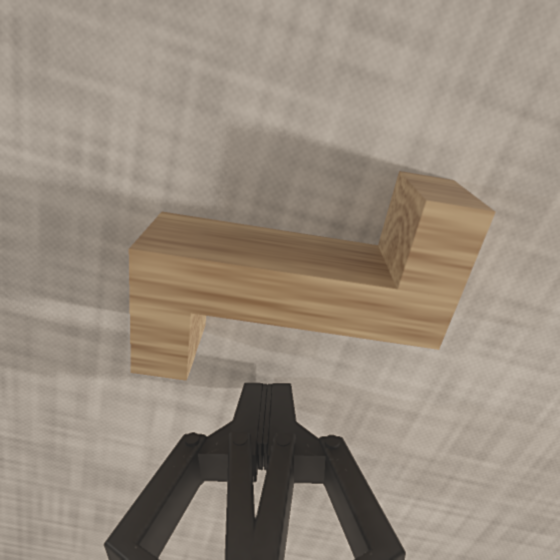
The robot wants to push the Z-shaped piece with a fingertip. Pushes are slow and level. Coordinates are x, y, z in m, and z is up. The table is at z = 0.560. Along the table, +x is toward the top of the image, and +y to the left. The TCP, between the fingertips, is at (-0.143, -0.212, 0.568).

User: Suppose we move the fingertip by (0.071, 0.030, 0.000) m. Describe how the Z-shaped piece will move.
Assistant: It slides, and turns clockwise by about 45° (seen from above).
